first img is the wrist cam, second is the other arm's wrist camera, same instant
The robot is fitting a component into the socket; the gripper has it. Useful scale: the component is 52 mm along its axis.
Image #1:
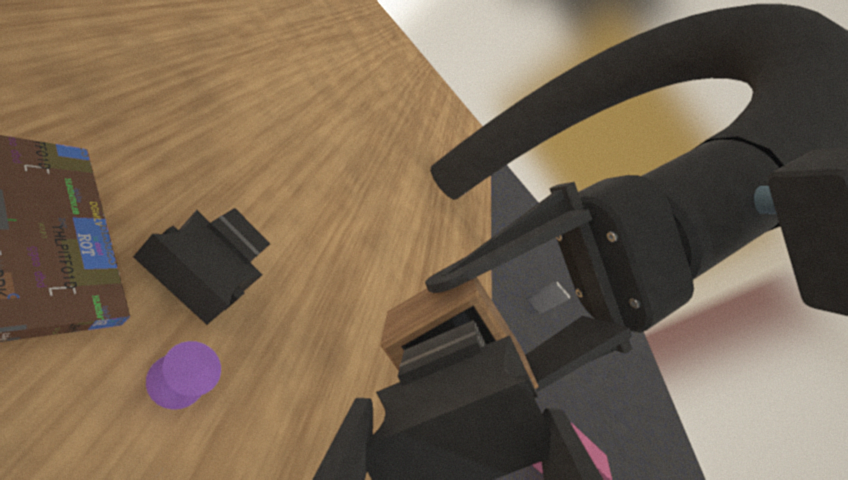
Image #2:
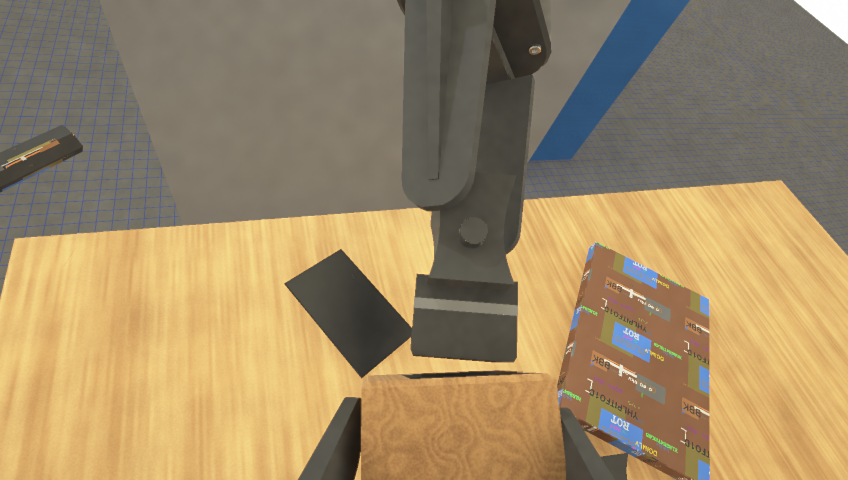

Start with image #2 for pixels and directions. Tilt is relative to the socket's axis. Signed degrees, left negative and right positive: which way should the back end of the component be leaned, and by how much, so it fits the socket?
-6°
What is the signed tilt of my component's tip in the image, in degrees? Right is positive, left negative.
-6°
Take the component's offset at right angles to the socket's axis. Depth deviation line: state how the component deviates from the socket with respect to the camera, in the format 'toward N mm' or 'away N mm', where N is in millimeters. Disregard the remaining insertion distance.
away 2.0 mm
